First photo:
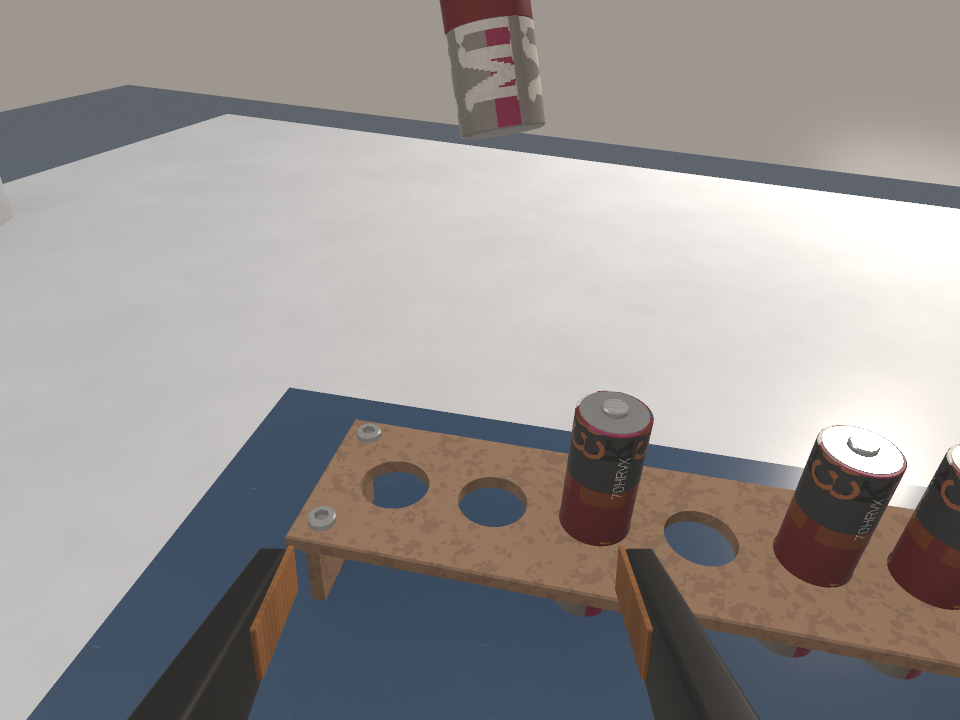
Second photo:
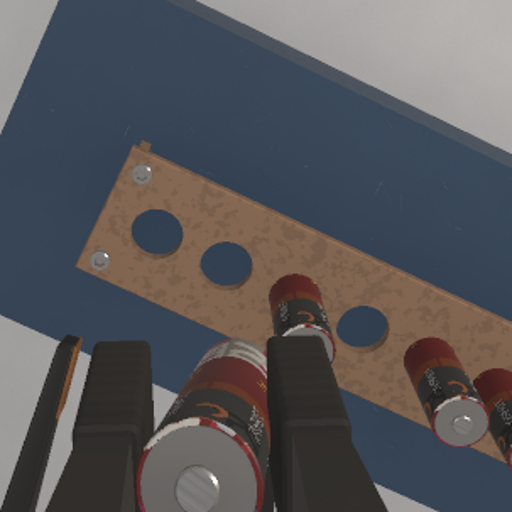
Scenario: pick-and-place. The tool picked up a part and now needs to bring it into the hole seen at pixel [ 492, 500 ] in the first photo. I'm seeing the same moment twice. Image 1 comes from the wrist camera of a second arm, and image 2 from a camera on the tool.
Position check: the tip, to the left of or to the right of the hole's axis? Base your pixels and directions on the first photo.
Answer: left

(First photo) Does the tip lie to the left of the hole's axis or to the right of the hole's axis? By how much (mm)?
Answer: left, 2.5 mm

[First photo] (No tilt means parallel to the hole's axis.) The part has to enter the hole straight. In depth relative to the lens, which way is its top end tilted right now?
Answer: Away from the lens

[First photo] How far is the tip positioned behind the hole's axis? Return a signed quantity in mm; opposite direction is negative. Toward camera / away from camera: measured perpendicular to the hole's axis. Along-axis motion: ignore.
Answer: 11.8

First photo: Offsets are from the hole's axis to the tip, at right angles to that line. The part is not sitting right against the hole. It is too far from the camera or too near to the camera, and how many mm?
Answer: Too far from the camera, by 11.8 mm.

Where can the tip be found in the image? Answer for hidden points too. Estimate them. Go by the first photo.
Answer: (503, 133)

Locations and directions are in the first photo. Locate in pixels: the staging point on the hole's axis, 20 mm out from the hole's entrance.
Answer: (497, 425)

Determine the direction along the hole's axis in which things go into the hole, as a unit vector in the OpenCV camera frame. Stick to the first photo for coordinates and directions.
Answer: [-0.04, 0.84, 0.54]

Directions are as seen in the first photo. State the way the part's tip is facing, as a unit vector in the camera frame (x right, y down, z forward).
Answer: [0.15, 0.96, 0.25]

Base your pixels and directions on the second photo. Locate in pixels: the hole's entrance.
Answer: (226, 266)

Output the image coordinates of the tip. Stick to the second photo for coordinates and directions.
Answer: (237, 379)

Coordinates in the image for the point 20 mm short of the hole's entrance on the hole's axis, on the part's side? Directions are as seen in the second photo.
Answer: (226, 300)

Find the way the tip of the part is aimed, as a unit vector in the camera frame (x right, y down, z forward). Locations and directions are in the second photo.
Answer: [0.15, 0.13, 0.98]

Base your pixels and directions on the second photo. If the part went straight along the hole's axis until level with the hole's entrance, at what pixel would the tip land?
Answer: (230, 225)

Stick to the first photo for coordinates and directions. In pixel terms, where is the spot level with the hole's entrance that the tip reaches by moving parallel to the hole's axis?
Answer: (483, 462)

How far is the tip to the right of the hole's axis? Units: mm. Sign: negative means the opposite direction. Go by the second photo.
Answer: 1.7
